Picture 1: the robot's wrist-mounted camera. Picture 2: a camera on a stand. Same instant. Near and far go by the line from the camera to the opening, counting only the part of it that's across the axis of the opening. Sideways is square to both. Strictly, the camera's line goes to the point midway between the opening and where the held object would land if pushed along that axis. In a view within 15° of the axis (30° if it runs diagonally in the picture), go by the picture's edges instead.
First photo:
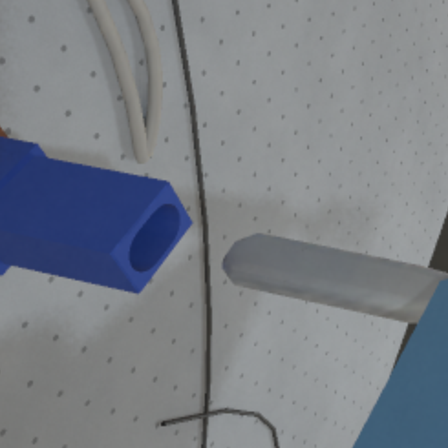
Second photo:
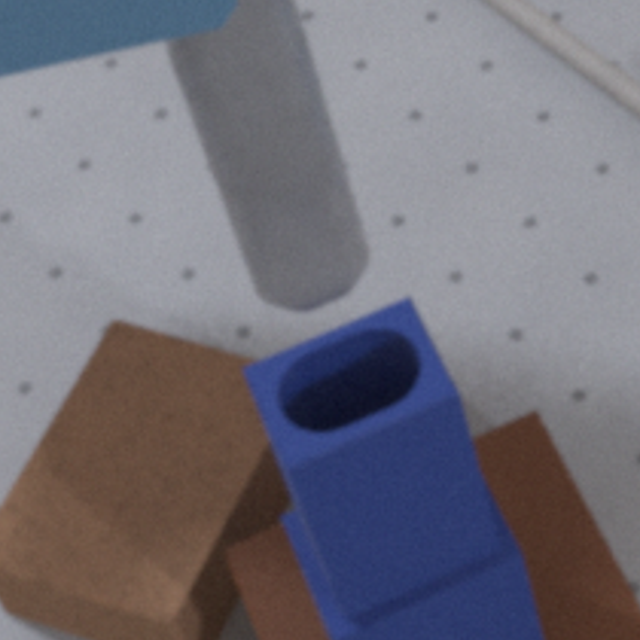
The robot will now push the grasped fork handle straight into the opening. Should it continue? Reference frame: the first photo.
Yes. It's lined up and straight, so slide it straight in.
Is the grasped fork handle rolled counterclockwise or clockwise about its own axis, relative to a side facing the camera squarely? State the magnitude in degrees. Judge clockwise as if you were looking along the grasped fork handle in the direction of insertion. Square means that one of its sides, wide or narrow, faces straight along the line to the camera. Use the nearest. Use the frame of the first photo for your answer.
Clockwise, 30°
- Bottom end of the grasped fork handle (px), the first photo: (232,255)
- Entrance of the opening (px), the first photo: (155,237)
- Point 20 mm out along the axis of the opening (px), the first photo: (235,254)
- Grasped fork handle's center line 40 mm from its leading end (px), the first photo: (400,290)
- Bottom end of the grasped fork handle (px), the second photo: (319,289)
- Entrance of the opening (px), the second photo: (349,379)
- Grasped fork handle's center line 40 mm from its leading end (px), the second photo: (239,49)
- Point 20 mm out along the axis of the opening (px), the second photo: (317,279)
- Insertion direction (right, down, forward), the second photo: [0.05, 0.62, 0.78]
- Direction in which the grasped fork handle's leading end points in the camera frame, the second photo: [0.05, 0.63, 0.78]
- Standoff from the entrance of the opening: 19.2 mm
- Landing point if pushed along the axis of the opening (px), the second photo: (350,385)
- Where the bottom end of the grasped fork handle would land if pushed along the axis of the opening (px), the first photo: (156,239)
